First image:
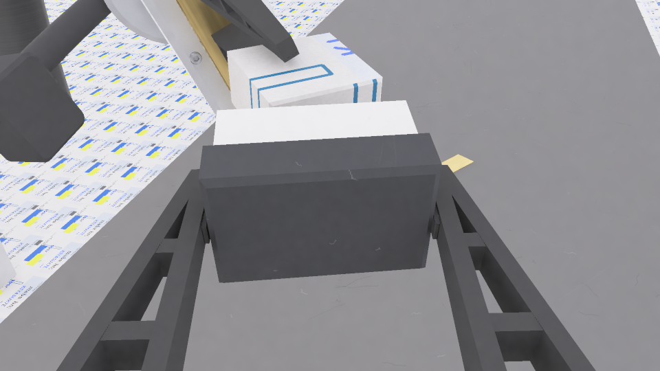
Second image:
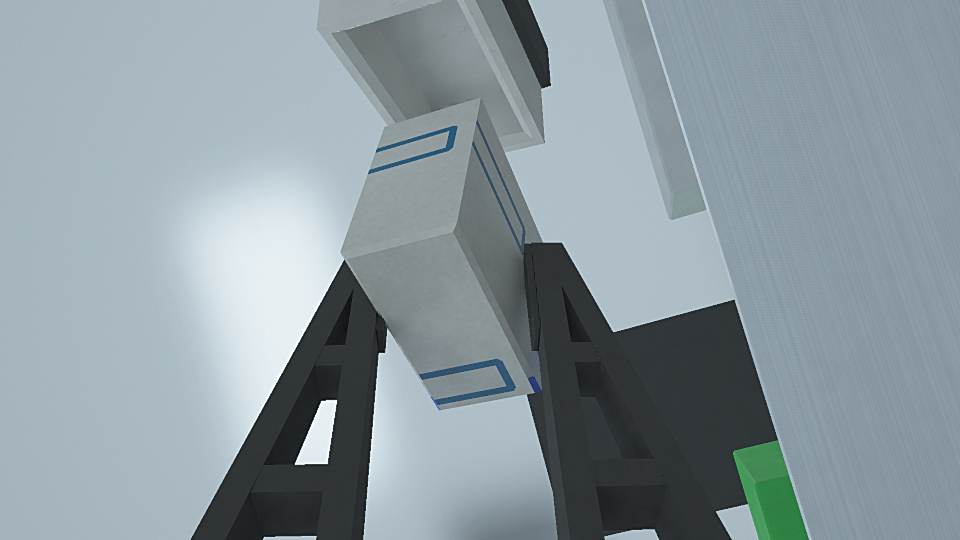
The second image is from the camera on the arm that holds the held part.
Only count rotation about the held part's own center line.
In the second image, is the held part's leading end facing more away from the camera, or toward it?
Away
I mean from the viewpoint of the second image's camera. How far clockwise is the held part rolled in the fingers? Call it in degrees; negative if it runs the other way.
-22
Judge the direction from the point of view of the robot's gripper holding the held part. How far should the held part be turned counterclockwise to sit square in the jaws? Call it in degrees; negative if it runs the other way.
-22
